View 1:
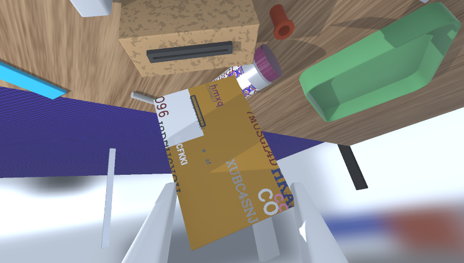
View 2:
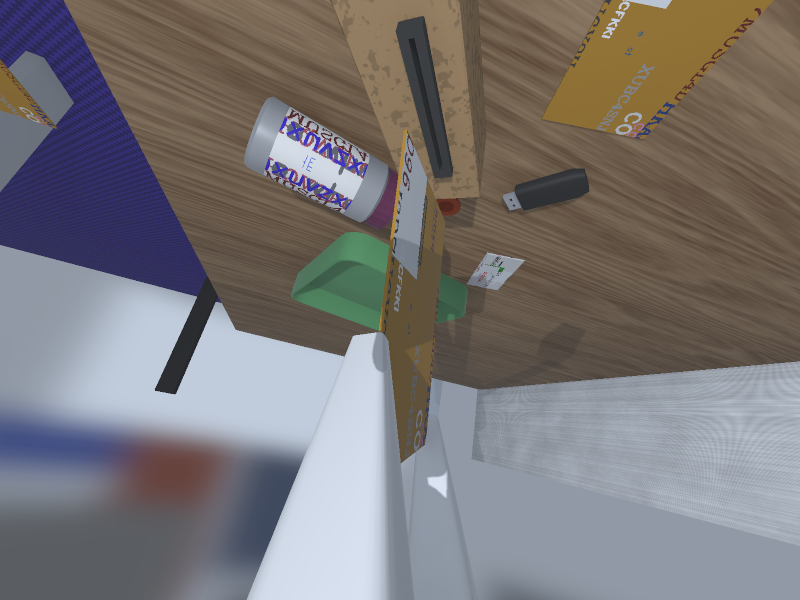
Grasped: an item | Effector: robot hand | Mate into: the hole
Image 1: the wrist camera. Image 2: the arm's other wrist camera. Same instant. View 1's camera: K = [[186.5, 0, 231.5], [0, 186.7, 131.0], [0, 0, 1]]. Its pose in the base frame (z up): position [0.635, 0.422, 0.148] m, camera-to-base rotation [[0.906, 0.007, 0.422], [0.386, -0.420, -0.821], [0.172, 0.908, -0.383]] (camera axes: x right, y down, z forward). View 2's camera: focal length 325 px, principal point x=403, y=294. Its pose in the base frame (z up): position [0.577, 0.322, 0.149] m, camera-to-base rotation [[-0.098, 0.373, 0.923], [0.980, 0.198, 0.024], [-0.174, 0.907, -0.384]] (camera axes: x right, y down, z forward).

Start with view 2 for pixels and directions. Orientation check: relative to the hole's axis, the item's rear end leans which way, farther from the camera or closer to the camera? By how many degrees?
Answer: farther, 10°
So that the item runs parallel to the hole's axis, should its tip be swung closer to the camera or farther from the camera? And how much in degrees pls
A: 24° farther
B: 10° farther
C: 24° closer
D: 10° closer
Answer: B
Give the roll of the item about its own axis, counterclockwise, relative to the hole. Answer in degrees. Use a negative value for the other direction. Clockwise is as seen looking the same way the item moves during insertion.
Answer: 0
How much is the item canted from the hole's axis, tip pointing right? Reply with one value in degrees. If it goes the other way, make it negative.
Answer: -4
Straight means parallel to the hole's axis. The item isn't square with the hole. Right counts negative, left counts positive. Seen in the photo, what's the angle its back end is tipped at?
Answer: -4°
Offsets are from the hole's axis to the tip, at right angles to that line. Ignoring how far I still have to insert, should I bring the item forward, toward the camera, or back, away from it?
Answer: I should bring it back.
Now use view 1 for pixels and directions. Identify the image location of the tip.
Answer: x=195, y=86
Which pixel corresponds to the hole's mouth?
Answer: x=191, y=54
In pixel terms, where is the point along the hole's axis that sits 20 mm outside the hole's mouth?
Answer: x=193, y=75
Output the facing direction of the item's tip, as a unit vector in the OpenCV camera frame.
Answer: [-0.36, -0.86, 0.37]
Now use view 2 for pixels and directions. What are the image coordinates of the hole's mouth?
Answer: x=429, y=118
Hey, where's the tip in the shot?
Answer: x=429, y=186
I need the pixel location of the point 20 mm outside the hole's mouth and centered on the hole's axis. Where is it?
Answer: x=421, y=157
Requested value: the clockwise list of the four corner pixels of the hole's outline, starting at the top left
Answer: x=408, y=40, x=414, y=39, x=444, y=171, x=439, y=171
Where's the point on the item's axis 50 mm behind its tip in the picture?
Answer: x=414, y=334
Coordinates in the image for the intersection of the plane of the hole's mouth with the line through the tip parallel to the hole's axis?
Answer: x=441, y=117
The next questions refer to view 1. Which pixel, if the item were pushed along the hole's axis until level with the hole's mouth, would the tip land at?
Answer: x=190, y=48
